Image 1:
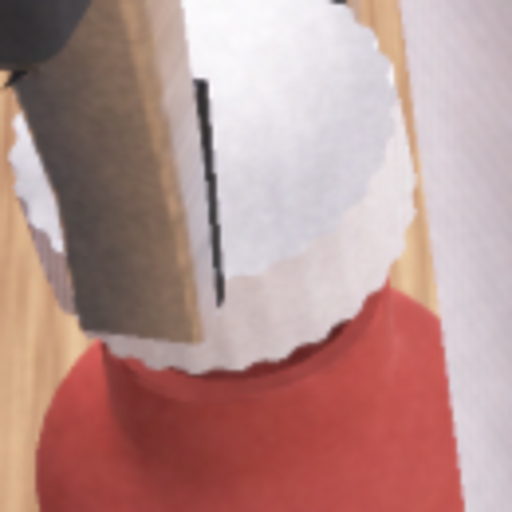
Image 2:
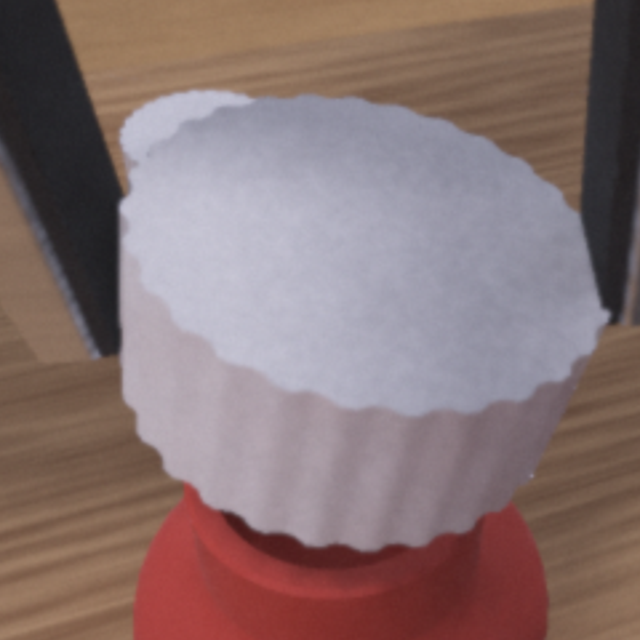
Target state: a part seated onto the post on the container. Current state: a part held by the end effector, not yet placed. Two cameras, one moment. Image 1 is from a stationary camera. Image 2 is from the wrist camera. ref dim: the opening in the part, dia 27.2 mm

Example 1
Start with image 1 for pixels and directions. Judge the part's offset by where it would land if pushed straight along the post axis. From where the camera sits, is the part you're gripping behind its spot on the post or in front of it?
In front
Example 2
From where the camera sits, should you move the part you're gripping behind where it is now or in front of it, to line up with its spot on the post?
Behind
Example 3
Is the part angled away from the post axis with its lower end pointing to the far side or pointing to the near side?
far side
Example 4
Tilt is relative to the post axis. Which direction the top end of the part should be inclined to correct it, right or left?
It should be inclined to the right.
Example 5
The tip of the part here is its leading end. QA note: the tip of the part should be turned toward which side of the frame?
Left
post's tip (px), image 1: (243, 291)
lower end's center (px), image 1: (229, 211)
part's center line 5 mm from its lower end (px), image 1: (220, 180)
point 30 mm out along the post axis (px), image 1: (212, 51)
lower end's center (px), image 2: (345, 370)
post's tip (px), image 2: (338, 463)
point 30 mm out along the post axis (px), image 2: (322, 158)
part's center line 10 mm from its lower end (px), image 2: (369, 271)
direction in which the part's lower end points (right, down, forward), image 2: [-0.24, 0.66, 0.71]
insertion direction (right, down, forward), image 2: [-0.05, 0.68, 0.73]
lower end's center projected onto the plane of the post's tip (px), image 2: (349, 463)
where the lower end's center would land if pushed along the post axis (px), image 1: (240, 298)
